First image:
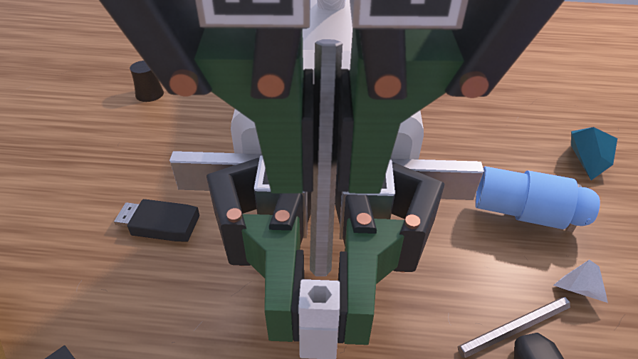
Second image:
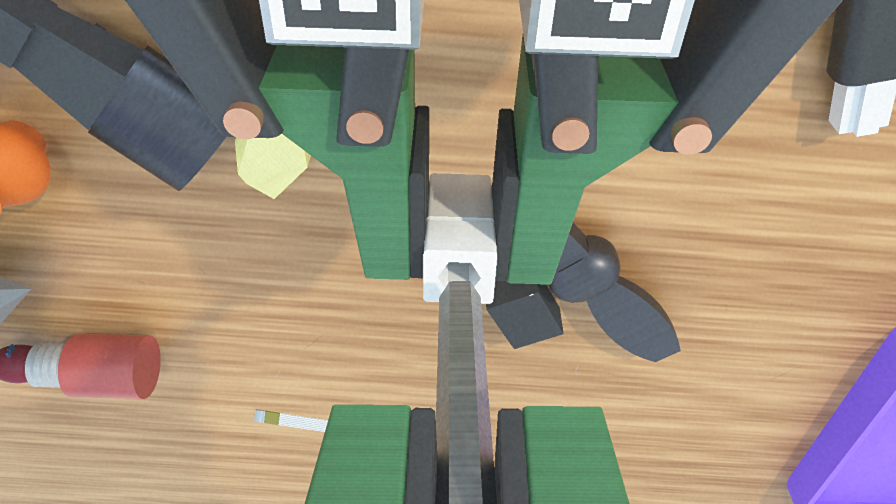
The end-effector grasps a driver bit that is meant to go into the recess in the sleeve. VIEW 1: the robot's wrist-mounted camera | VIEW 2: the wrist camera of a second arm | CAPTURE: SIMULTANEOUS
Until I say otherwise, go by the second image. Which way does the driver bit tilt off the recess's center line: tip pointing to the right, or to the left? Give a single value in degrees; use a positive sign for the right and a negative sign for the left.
-1
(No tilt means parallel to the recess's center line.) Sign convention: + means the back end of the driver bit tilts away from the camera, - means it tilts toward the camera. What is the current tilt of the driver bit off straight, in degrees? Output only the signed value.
-9
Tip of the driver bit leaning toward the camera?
No
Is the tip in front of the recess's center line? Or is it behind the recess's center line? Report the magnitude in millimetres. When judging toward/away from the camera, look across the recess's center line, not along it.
In front, 2.1 mm
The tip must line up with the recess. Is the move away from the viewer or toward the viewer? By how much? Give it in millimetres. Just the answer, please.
Away, 2.1 mm
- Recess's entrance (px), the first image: (319, 294)
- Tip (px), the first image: (320, 271)
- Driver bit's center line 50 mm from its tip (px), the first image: (327, 88)
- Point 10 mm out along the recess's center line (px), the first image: (320, 268)
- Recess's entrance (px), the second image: (459, 277)
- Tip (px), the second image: (459, 295)
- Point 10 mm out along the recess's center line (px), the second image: (459, 322)
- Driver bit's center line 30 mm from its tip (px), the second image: (463, 446)
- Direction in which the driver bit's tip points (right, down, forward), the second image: [0.00, -0.45, 0.89]
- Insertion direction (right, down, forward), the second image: [0.01, -0.59, 0.81]
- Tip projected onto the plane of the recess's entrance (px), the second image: (459, 266)
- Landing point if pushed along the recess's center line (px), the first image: (320, 287)
